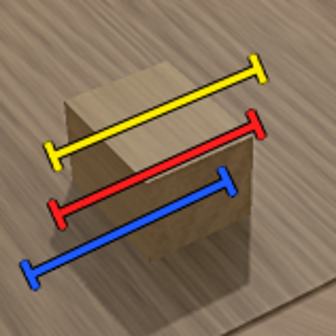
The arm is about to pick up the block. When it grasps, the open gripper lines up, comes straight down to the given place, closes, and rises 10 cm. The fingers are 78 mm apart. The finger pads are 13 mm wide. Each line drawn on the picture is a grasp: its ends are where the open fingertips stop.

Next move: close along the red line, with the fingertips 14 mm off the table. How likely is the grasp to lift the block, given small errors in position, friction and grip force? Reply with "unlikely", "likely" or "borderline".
likely
